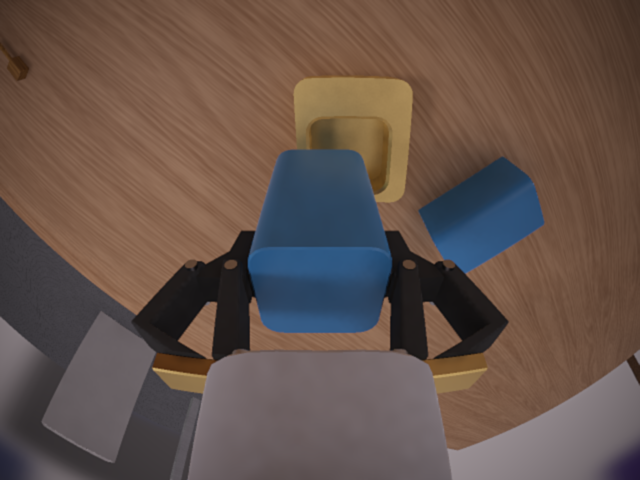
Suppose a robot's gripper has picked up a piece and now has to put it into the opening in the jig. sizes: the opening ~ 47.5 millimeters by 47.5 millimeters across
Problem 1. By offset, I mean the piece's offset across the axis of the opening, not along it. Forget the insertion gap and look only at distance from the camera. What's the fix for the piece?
Move it toward the camera.
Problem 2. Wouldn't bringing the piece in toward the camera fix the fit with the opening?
Yes
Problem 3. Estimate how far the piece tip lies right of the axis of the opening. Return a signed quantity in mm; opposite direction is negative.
-17.8
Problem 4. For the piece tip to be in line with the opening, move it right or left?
right
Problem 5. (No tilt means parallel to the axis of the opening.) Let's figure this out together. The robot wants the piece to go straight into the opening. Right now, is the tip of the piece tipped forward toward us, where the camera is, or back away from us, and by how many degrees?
Forward toward us, 4.4 degrees.
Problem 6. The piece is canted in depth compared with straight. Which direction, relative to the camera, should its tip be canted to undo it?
Away from the camera
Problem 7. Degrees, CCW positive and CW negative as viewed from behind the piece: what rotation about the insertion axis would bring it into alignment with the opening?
1.8°
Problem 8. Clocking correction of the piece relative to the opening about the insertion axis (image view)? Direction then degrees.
CCW 1.8 deg
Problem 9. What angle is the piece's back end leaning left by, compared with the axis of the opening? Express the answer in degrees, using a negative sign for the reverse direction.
-1.3
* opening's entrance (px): x=349, y=157
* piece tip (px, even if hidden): x=320, y=187
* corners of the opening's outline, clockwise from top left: x=308, y=119, x=390, y=120, x=385, y=192, x=311, y=192
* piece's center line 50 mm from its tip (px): x=319, y=246
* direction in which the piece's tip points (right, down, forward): [0.00, -0.63, 0.77]
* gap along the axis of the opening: 20.7 mm
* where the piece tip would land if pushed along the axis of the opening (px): x=320, y=173
